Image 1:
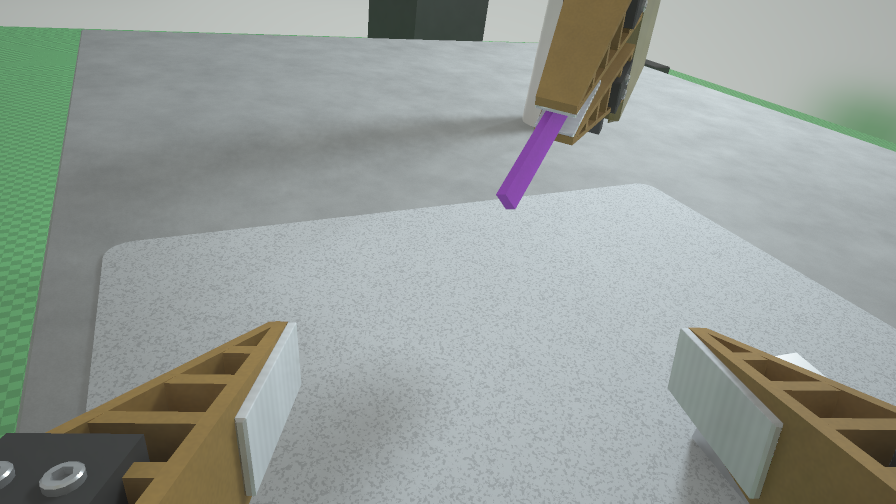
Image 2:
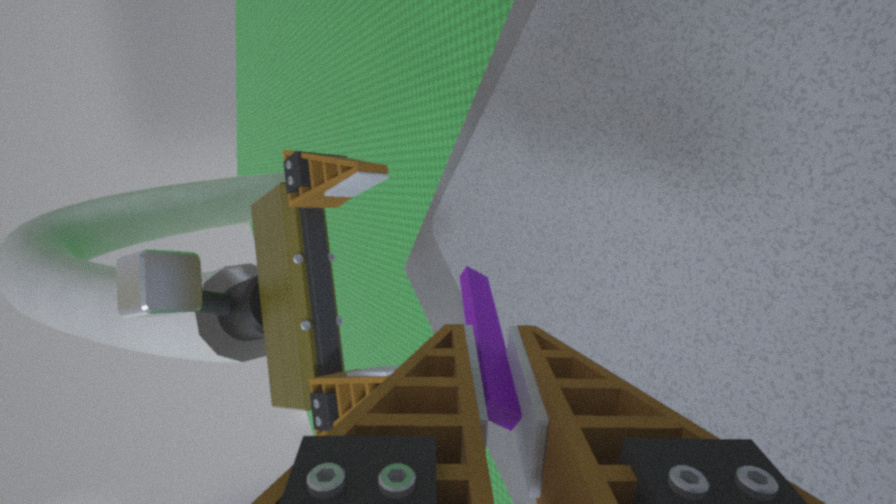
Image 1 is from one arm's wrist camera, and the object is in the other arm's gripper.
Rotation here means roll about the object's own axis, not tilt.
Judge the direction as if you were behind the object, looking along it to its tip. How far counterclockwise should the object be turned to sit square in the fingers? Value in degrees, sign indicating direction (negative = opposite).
29
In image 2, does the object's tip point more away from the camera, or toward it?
Away
